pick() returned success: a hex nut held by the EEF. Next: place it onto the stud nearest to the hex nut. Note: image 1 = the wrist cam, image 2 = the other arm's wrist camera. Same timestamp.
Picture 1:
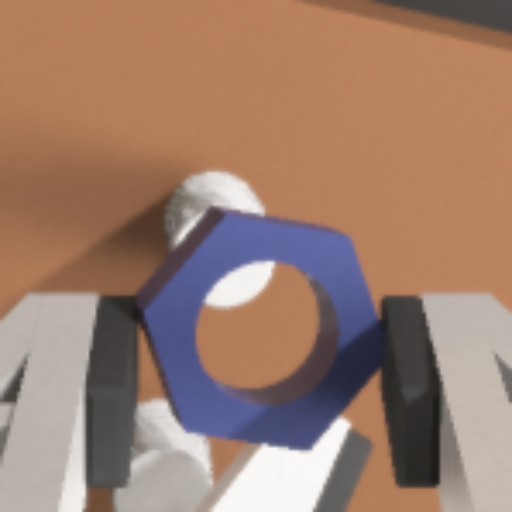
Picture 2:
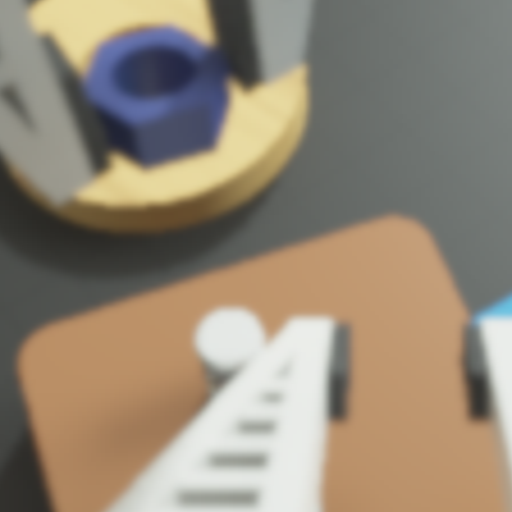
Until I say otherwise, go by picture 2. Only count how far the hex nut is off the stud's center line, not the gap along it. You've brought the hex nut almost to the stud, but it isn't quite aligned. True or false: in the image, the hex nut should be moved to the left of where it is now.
False
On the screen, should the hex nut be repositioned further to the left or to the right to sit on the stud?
It should be repositioned further to the right.
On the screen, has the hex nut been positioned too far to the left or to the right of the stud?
It has been positioned too far to the left.
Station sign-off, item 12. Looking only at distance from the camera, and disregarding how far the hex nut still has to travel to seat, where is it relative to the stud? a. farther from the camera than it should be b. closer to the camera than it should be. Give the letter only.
a
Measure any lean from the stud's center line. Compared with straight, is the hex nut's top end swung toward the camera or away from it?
The top end is swung away from the camera.
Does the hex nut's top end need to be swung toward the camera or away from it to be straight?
The top end needs to be swung toward the camera.
